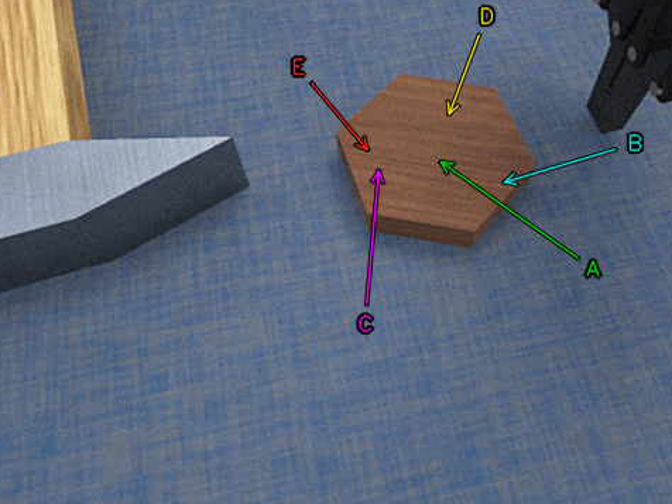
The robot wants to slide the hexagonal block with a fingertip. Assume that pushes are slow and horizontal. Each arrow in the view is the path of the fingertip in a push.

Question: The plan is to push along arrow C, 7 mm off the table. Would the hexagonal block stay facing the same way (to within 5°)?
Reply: No
